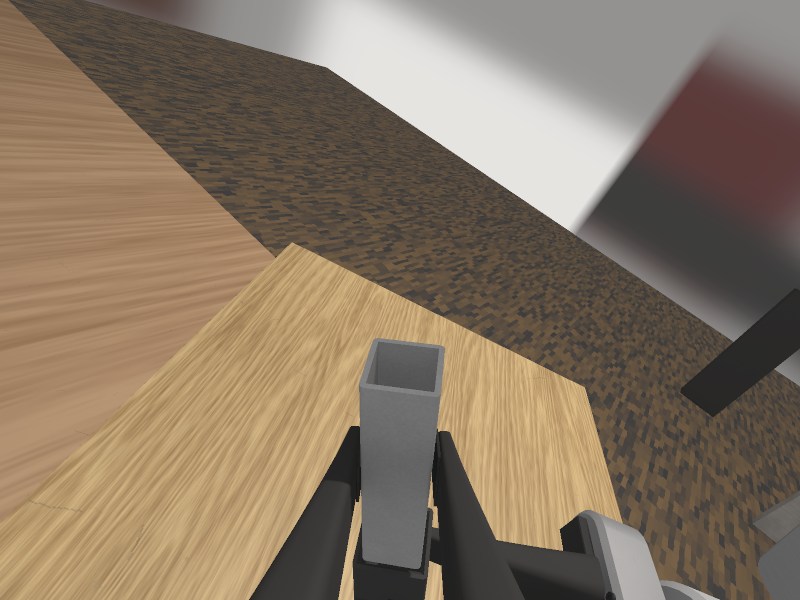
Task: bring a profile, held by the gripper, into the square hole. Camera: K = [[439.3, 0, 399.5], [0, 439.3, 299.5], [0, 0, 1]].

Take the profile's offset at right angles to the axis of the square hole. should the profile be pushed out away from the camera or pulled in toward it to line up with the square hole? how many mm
pushed out away from the camera, 1.8 mm
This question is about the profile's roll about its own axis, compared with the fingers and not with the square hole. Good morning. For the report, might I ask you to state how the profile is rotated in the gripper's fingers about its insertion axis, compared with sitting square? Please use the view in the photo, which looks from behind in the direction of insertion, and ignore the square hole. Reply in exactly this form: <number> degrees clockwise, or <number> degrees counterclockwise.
5.9 degrees clockwise
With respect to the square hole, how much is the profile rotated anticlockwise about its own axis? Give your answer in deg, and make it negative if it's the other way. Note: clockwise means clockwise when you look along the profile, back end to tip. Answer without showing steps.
0.0
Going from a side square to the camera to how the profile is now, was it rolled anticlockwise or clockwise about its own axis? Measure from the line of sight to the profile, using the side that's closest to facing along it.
Clockwise
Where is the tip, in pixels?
(395, 535)
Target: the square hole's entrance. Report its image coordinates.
(395, 535)
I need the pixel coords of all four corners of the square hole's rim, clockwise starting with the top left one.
(372, 505), (425, 513), (420, 570), (361, 560)
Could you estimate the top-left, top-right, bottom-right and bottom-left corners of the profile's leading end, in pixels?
(373, 505), (425, 513), (420, 569), (361, 559)
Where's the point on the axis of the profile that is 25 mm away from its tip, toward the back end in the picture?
(397, 492)
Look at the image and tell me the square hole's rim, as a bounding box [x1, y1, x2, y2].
[361, 505, 425, 570]
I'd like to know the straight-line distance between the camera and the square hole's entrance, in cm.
18.1 cm
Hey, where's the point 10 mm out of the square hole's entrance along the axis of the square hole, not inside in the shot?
(395, 520)
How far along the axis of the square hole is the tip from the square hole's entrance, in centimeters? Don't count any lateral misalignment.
0.34 cm
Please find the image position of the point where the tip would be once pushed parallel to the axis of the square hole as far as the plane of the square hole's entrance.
(395, 541)
